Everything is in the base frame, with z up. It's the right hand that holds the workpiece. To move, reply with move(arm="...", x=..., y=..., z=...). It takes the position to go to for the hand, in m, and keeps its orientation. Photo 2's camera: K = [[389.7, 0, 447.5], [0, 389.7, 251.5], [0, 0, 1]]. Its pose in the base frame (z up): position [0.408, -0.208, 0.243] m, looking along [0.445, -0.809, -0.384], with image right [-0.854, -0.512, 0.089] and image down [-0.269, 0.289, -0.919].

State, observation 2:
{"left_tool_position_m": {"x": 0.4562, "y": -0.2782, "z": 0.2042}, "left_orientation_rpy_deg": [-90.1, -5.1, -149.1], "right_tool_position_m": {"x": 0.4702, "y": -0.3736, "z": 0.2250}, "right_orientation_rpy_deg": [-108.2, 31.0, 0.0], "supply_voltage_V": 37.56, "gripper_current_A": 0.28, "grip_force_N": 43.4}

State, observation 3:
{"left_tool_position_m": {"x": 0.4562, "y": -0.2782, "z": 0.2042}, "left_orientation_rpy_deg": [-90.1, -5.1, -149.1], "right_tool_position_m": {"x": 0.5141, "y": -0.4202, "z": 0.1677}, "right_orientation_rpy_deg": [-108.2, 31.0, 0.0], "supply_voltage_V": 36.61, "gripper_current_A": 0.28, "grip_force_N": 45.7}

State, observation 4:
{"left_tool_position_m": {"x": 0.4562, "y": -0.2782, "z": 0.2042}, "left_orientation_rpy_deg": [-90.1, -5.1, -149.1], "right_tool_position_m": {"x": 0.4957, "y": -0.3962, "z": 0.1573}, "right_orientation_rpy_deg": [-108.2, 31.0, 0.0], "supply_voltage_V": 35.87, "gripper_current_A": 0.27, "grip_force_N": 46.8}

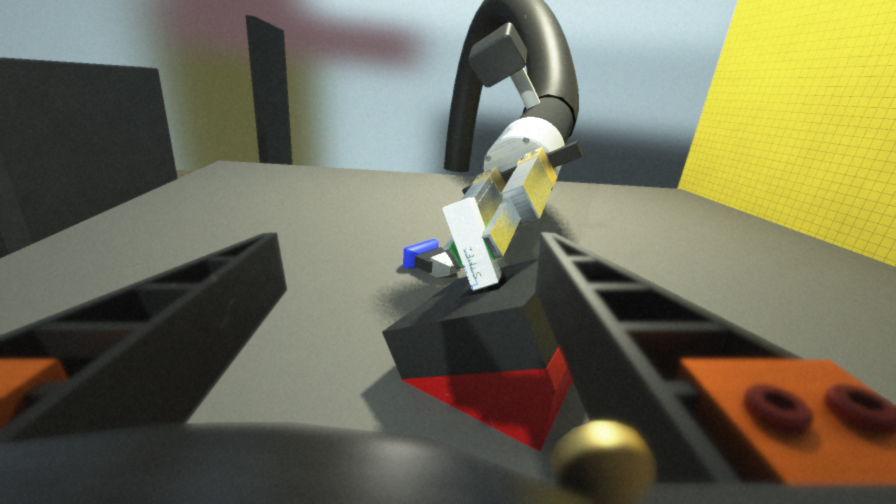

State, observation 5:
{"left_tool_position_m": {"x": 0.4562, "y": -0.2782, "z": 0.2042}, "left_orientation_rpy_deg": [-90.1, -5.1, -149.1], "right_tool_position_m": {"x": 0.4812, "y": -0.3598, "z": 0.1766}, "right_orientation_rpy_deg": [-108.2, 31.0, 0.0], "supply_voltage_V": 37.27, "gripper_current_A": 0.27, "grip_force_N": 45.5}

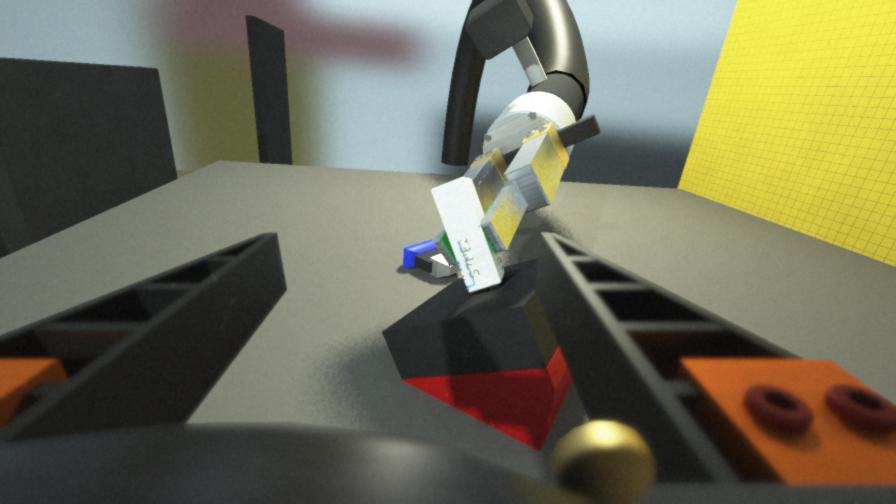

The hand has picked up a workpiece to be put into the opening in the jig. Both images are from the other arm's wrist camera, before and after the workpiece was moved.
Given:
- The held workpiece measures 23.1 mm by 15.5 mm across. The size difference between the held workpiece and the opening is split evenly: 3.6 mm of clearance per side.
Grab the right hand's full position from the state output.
{"x": 0.4812, "y": -0.3598, "z": 0.1766}
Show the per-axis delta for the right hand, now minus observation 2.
{"x": 0.0110, "y": 0.0138, "z": -0.0484}
